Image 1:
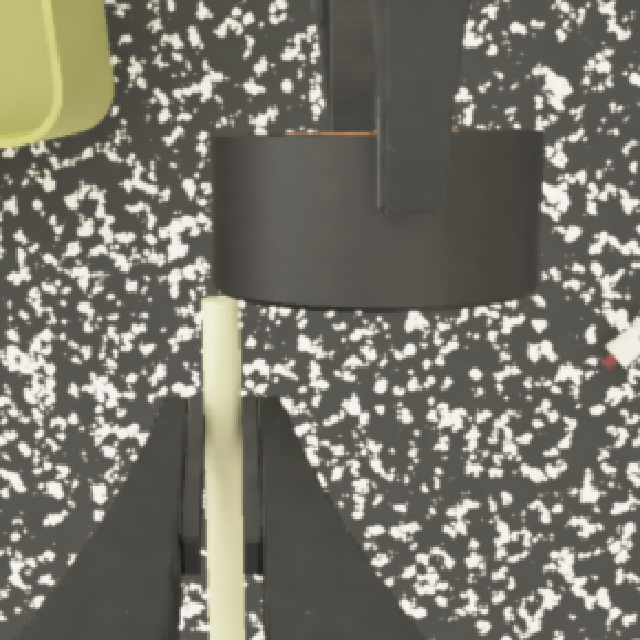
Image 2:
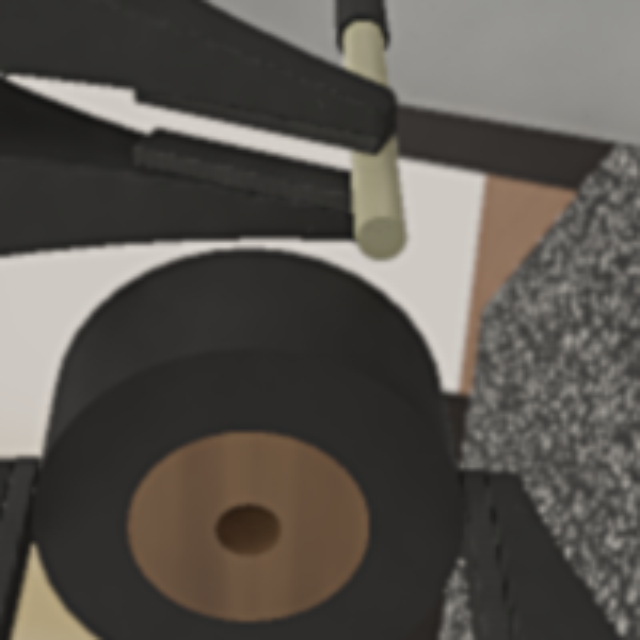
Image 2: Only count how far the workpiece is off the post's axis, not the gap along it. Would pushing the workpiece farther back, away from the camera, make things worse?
Yes
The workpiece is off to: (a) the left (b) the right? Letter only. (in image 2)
a
